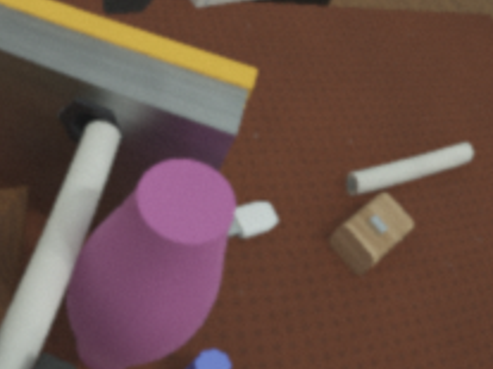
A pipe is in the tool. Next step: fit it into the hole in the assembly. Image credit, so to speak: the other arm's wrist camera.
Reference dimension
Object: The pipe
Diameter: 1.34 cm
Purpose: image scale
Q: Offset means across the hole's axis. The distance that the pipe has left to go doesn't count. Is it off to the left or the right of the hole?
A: right
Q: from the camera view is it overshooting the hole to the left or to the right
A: to the right
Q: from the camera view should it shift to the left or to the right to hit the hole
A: to the left
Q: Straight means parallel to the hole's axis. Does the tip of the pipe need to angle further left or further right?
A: Further right
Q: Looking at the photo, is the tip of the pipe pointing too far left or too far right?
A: It's pointing too far left.
